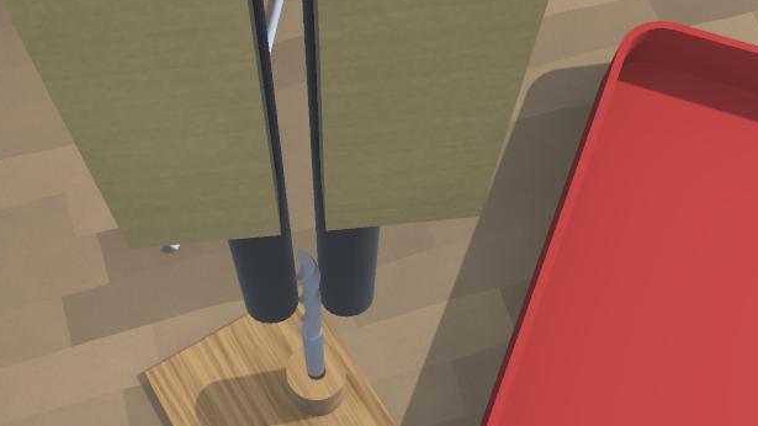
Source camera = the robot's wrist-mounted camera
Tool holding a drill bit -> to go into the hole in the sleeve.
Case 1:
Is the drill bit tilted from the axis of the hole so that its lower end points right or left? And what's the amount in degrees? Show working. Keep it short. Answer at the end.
Lower end at (315, 368)
50 mm back along its center line: (308, 294)
If it were straight, that would be at (308, 294)
The difference has a component of 0.0 px right
At about 5.54 px/mm, that's 0.0 / 5.54 = 0.0 mm
Its rear end leans asin(0.0 / 50) = 0° that way
=> 0 deg
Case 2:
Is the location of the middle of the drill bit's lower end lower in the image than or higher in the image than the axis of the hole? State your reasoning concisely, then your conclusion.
Lower end at (315, 368), hole at (316, 370)
Gap along the axis ≈ 15.6 mm
Pushed straight in, it lands at (316, 384)
Its miss has a component of 13.3 px toward the bottom of the picture
Scale that way ≈ 3.79 px/mm
Offset = 13.3 / 3.79 = 3.5 mm
=> Lower
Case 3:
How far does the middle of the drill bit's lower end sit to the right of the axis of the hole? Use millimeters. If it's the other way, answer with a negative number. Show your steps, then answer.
Lower end at (315, 368), hole at (316, 370)
Gap along the axis ≈ 15.6 mm
Pushed straight in, it lands at (316, 384)
Its miss has a component of 0.6 px right
Scale that way ≈ 3.92 px/mm
Offset = 0.6 / 3.92 = 0.2 mm
=> 0.2
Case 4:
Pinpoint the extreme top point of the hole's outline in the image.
(316, 361)
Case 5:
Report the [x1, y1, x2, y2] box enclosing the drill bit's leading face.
[308, 360, 322, 375]
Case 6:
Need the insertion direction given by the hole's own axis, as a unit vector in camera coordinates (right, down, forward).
[0.07, 0.31, 0.95]
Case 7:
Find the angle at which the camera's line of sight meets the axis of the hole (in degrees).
15 deg
